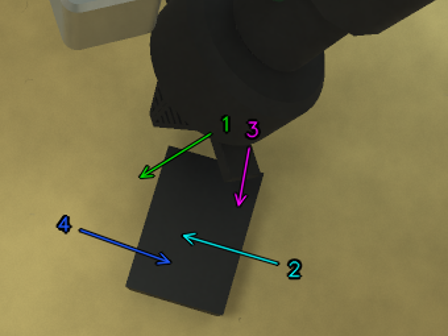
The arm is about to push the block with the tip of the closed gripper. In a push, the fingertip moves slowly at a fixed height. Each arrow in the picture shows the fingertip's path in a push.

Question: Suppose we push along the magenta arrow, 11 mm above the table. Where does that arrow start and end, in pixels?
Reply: From (249, 147) to (238, 205)

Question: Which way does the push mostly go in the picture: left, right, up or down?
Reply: down

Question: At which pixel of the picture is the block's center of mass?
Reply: (193, 234)

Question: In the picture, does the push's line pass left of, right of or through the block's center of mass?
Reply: Right of it

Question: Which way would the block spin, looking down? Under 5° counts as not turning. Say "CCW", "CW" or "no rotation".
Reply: CW
